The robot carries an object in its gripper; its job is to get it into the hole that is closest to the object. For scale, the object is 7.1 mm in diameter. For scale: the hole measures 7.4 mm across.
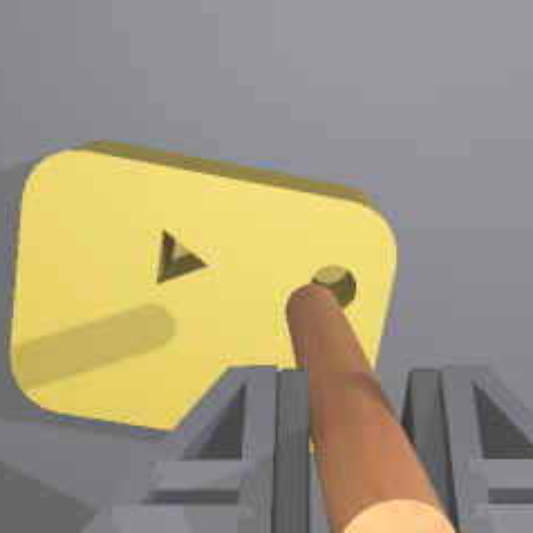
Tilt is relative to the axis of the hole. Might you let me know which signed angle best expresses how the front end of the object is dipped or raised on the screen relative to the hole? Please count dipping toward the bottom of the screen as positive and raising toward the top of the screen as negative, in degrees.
+3°

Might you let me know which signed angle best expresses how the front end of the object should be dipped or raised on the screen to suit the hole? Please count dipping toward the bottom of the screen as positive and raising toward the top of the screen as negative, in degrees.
-3°

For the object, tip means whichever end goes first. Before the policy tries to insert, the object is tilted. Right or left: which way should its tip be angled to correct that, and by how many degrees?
Right, 3 degrees

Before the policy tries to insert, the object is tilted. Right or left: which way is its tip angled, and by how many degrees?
Left, 3 degrees

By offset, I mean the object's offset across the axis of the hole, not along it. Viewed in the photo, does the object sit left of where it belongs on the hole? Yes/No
Yes

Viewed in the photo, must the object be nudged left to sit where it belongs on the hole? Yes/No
No

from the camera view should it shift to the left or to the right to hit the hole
to the right

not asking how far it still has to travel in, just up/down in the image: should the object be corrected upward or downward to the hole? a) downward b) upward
a

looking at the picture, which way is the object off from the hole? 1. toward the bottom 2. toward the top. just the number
2
